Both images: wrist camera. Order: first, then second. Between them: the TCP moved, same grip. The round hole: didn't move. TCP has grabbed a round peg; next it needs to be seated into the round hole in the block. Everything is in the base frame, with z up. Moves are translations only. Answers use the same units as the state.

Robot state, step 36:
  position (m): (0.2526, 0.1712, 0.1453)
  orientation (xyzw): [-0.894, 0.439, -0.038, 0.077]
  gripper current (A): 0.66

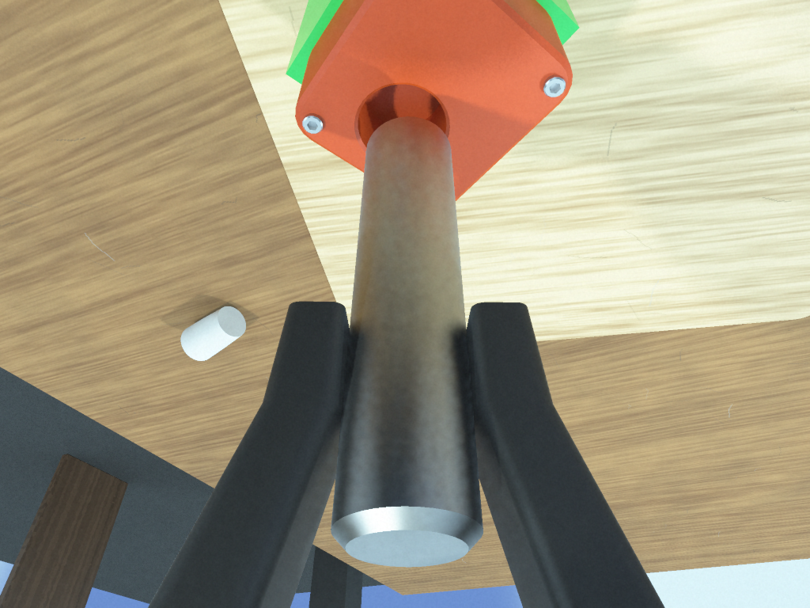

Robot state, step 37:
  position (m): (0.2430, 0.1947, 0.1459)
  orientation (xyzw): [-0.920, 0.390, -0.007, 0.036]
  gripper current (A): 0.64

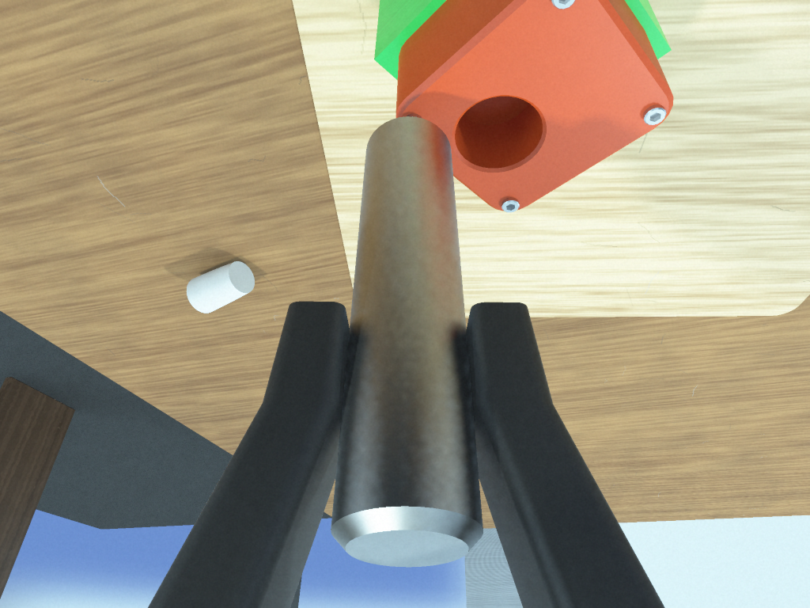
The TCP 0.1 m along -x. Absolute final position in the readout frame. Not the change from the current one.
(0.1430, 0.1947, 0.1459)
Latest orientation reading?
[-0.920, 0.390, -0.007, 0.036]
